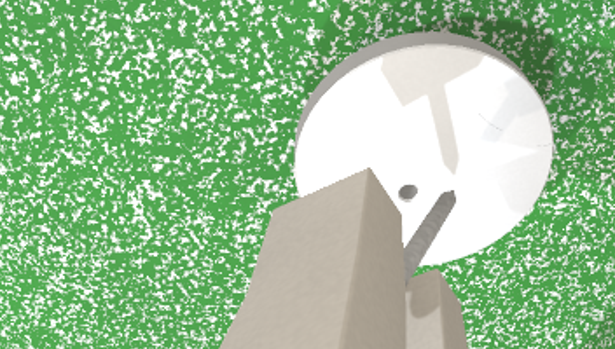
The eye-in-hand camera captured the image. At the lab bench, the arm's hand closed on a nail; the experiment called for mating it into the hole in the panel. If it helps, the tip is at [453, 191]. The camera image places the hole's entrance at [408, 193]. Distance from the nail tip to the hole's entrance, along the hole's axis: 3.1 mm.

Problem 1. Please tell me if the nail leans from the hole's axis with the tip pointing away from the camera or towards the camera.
Away

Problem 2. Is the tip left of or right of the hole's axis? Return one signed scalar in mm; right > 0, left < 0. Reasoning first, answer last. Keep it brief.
Tip at [453, 191], hole at [408, 193]
Gap along the axis ≈ 3.1 mm
Pushed straight in, it lands at [449, 182]
Its miss has a component of 42.3 px right
Scale that way ≈ 4.97 px/mm
Offset = 42.3 / 4.97 = 8.5 mm
Answer: 8.5

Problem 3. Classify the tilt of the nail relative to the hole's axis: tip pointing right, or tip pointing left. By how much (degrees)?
Right, 19°
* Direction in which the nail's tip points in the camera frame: [0.32, -0.46, 0.83]
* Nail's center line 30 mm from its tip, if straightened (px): [490, 298]
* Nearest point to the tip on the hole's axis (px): [411, 202]
